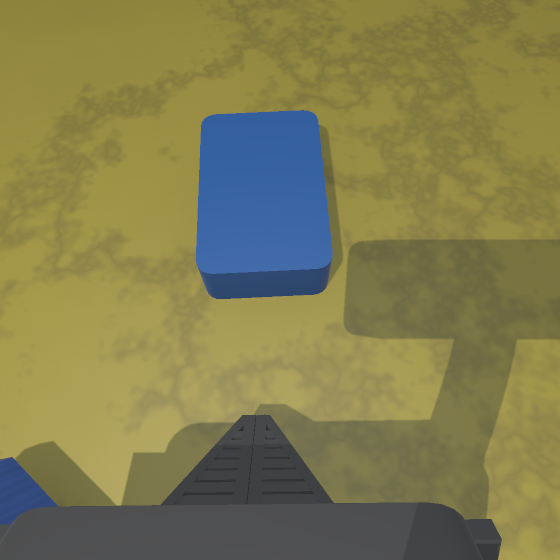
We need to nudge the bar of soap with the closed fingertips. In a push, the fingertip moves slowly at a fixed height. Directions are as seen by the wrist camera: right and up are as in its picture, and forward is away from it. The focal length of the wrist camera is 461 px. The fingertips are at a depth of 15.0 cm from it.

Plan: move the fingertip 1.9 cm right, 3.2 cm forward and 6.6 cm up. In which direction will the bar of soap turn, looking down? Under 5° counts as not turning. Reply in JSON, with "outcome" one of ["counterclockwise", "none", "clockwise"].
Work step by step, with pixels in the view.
The push goes from (256, 422) to (309, 230).
In the view, it goes mostly up.
The center of mass is at (263, 201). Projected to the push's height, it's at (262, 193).
The push's line passes right of the center of mass.
Pushing up, right of the center of mass, turns it counterclockwise.
Answer: {"outcome": "counterclockwise"}

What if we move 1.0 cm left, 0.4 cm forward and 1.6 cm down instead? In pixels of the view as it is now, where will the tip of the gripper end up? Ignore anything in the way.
(227, 467)
